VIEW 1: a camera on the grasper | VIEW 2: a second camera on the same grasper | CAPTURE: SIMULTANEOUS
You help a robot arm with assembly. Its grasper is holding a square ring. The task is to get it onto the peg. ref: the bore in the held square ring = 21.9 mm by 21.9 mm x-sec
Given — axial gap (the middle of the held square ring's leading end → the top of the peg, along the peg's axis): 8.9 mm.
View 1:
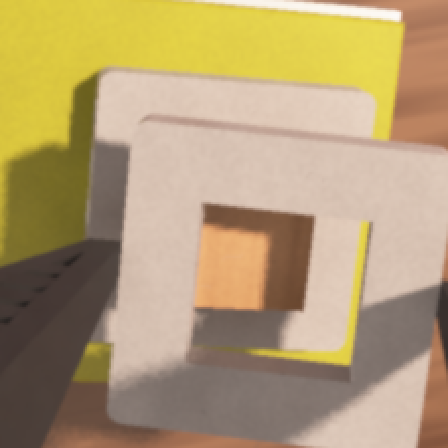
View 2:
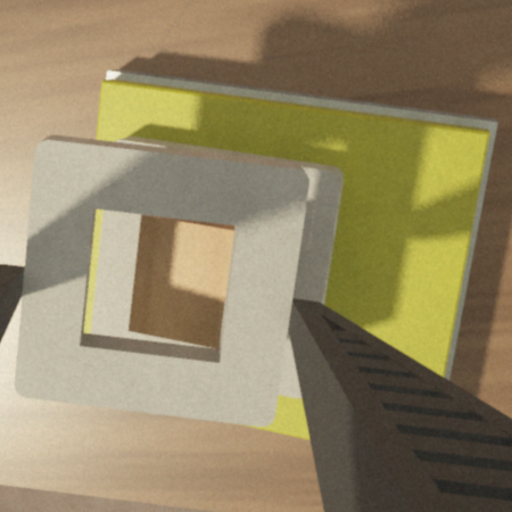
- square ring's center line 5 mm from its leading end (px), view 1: (277, 290)
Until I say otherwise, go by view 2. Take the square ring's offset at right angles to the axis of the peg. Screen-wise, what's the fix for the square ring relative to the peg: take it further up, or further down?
Take it further down on the screen.
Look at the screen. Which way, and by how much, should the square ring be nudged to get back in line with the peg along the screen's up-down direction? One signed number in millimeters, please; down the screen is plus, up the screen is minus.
+3.4 mm
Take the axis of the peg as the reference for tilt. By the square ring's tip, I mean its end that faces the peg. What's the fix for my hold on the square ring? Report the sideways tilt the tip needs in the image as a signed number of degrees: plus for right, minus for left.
13°
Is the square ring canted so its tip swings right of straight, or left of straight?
Left
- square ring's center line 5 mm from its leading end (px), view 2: (157, 284)
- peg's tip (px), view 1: (241, 238)
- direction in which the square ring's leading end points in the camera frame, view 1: [0.06, -0.21, 0.98]
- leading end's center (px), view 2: (158, 275)
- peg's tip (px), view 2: (193, 284)
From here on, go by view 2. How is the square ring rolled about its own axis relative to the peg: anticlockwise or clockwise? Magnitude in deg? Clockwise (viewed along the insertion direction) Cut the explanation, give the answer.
0 degrees
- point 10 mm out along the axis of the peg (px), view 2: (178, 299)
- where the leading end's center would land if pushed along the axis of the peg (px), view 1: (266, 260)
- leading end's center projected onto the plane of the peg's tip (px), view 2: (172, 263)
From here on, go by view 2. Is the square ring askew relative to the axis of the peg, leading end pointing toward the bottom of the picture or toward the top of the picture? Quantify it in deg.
1 degree up
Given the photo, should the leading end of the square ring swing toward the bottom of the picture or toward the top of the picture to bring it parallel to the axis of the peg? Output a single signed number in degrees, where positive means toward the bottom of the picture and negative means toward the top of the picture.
1
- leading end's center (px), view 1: (278, 279)
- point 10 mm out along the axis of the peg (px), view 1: (254, 259)
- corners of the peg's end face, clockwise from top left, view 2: (141, 215), (261, 235), (245, 354), (128, 331)
